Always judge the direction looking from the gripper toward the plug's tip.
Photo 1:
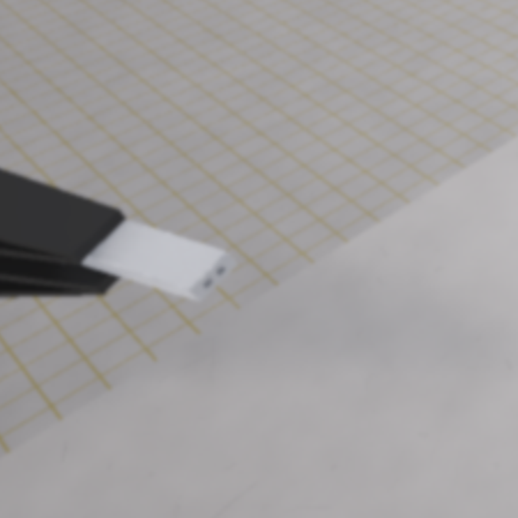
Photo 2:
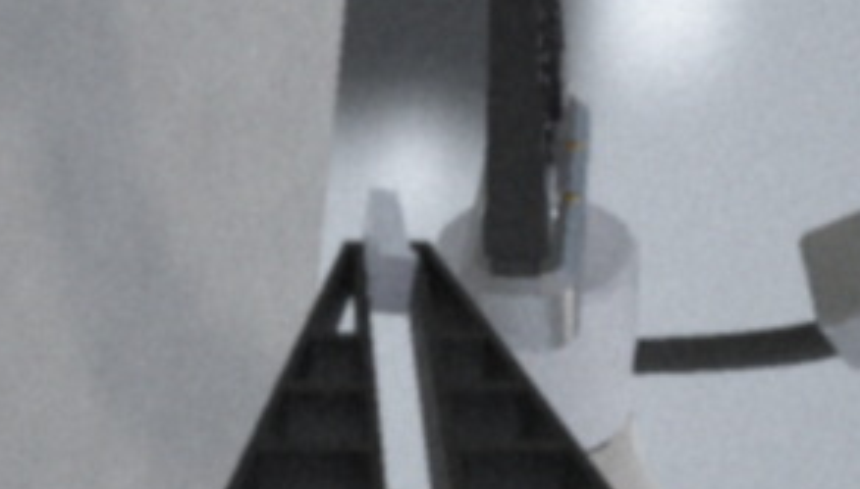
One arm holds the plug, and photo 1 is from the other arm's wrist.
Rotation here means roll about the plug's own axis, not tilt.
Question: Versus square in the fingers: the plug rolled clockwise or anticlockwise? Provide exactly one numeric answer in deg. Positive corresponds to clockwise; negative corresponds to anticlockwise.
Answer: 7
